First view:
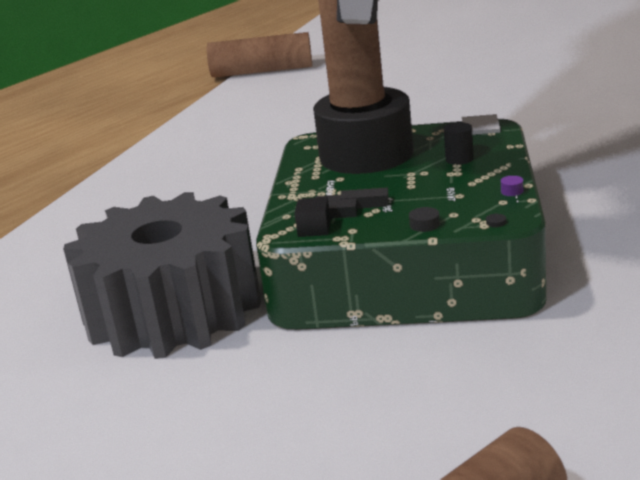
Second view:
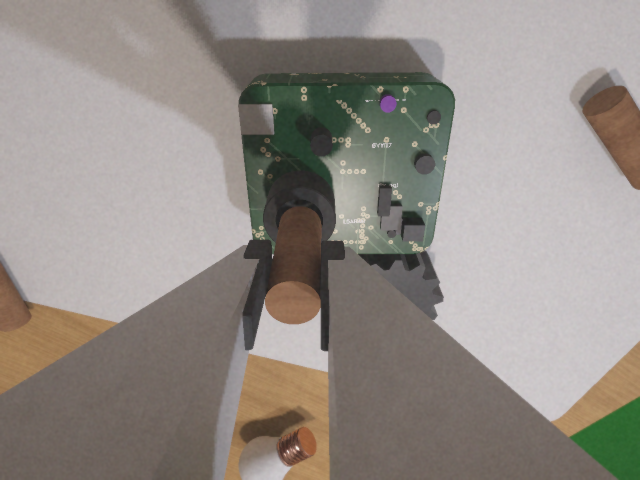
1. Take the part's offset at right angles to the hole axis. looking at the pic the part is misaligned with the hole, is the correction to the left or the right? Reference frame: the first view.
to the right
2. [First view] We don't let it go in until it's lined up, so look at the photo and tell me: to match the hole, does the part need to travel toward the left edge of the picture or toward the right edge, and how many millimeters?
Toward the right edge, 0.8 mm
